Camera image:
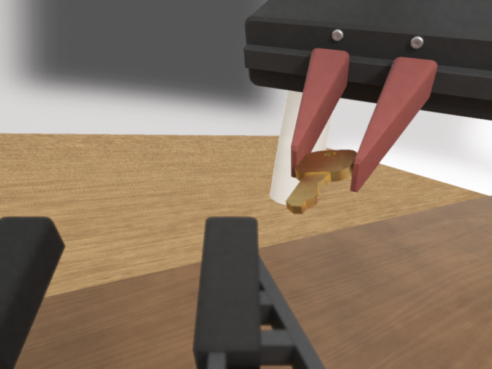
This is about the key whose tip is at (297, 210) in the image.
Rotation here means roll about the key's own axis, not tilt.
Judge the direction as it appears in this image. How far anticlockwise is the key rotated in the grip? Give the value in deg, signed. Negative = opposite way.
+15.5
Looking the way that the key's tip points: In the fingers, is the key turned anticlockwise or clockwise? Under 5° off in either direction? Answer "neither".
Clockwise
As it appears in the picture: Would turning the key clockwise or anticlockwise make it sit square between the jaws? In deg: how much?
Clockwise, 15.5°
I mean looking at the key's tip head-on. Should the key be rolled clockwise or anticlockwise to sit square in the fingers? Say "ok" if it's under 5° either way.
Clockwise
